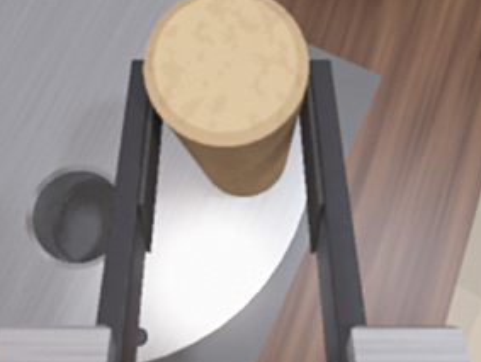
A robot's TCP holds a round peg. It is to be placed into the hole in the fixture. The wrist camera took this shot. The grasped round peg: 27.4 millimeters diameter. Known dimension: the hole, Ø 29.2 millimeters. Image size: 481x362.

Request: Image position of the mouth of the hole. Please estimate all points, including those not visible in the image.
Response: x=77, y=216
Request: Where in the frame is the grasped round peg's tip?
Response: x=244, y=154
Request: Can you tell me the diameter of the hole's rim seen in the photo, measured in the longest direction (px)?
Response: 96 px
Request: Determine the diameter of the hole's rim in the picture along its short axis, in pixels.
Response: 90 px
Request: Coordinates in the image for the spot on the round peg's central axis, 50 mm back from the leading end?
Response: x=238, y=127
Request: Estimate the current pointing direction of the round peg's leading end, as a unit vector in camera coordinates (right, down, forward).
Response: [0.05, 0.21, 0.98]
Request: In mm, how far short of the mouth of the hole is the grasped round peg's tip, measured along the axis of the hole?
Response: Unclear when looking along the axis: about 0 to 16 mm. A side view would settle it.
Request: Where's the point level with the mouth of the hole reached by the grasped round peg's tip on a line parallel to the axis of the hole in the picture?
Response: x=244, y=154
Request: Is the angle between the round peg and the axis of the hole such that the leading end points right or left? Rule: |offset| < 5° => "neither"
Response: neither
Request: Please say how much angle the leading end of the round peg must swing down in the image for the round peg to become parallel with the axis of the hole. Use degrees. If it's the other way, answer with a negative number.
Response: 2
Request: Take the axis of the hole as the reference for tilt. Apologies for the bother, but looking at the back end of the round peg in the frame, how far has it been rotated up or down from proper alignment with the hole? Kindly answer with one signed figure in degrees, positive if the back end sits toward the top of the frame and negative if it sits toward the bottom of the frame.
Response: -2°
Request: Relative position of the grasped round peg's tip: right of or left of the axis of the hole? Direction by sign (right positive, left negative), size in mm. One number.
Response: 52.3
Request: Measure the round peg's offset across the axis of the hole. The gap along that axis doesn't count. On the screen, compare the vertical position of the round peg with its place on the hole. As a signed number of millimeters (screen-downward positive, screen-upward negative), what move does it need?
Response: +19.2 mm
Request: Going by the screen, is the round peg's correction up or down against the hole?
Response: The correction is down on the screen.
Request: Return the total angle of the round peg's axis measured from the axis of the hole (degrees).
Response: 2°
